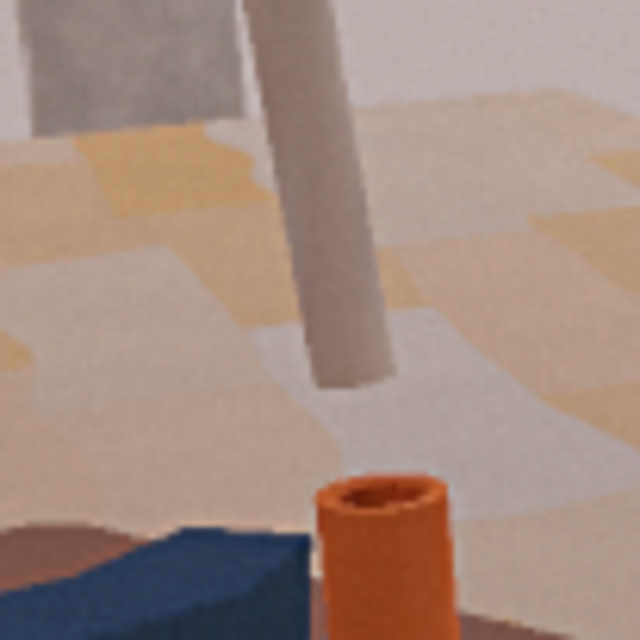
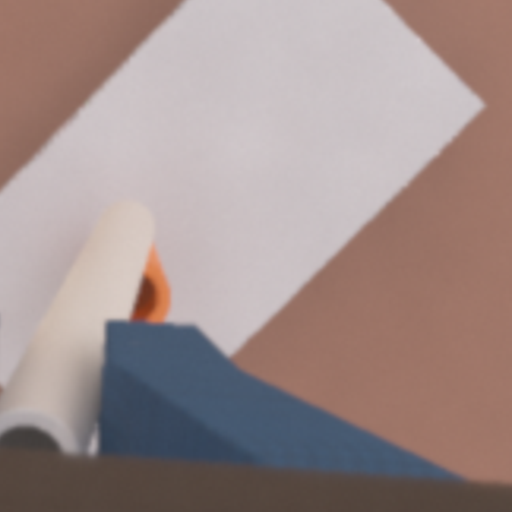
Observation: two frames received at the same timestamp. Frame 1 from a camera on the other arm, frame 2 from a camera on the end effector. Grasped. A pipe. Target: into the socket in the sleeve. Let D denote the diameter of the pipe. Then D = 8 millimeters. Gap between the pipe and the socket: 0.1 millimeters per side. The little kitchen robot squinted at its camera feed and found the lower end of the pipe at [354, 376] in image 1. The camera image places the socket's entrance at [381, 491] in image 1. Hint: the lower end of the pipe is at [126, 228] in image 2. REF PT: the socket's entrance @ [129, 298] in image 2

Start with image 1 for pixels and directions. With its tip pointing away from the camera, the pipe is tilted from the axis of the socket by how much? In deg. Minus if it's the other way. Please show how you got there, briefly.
If it were straight, the pipe would be seen about 76° from end-on
It's seen about 75° from end-on
Its back end leans 76 - 75 = 1° nearer to the camera, so its tip points further from the camera
Answer: +1
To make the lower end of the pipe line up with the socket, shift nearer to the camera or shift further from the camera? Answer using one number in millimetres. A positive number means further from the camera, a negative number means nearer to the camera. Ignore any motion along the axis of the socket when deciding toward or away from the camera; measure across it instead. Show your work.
Tip at [354, 376], socket at [381, 491]
Gap along the axis ≈ 8.1 mm
Pushed straight in, it lands at [362, 459]
Its miss has a component of 34.1 px further from the camera
Scale that way ≈ 3.02 px/mm
Offset = 34.1 / 3.02 = 11.3 mm
Answer: -11.3
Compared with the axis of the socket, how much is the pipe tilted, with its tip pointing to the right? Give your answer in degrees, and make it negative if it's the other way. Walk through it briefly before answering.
Tip at [354, 376]
30 mm back along its center line: [297, 56]
If it were straight, that would be at [326, 53]
The difference has a component of 29.0 px to the left
At about 11.11 px/mm, that's 29.0 / 11.11 = 2.6 mm
Its back end leans asin(2.6 / 30) = 5° that way, so its tip points to the right
Answer: +5
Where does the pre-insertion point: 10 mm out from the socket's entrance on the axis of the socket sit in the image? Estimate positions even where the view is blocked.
[372, 385]
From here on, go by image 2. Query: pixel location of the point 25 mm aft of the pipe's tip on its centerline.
[116, 252]
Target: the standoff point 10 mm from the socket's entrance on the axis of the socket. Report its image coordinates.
[131, 309]
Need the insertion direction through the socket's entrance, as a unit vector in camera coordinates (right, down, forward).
[0.03, -0.19, 0.98]
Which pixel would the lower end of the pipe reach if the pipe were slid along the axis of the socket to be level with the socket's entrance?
[125, 221]
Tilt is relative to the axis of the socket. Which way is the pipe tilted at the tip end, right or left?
Right
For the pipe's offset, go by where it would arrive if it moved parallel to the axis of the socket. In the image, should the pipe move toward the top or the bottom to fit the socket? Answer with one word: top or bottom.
bottom
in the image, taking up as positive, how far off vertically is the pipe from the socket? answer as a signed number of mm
+11.4 mm
